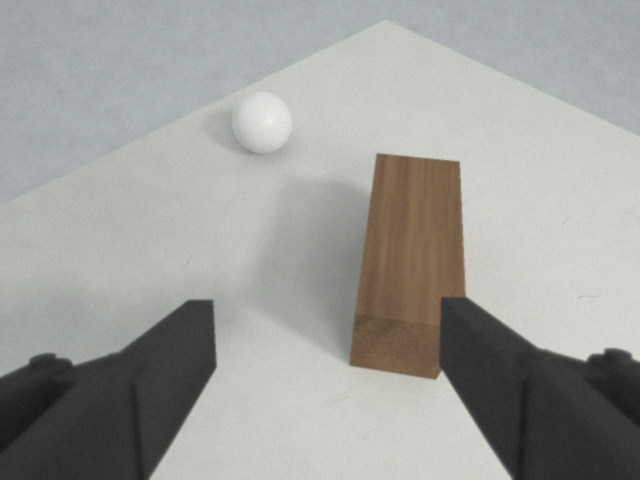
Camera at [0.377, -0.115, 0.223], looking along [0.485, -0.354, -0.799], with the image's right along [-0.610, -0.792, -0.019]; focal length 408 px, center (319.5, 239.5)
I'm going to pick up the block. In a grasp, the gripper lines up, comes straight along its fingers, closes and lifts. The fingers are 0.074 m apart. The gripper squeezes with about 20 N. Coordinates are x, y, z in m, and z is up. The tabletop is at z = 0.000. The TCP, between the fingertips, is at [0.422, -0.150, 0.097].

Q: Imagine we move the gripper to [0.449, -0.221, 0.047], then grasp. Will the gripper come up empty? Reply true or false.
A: false

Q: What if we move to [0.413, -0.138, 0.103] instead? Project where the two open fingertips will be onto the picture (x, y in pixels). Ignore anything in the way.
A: [193, 370] and [441, 368]

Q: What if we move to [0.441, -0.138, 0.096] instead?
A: [159, 314] and [374, 312]

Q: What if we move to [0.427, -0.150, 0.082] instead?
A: [217, 340] and [420, 338]

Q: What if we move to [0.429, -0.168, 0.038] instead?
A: [270, 351] and [428, 350]
